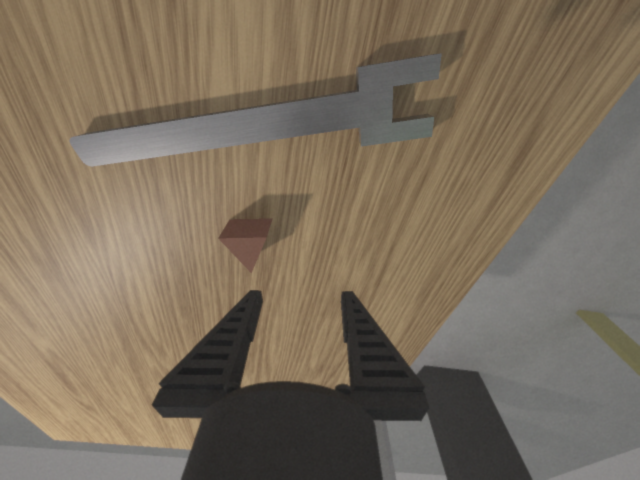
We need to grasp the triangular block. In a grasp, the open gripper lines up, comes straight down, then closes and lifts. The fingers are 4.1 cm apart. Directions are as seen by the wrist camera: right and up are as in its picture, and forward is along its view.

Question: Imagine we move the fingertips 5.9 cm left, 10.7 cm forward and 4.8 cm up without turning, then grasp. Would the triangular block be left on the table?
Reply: Yes

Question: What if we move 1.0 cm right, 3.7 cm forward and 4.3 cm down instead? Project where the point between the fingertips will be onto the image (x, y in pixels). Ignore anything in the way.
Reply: [321, 347]

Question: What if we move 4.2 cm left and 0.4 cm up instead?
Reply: [220, 288]
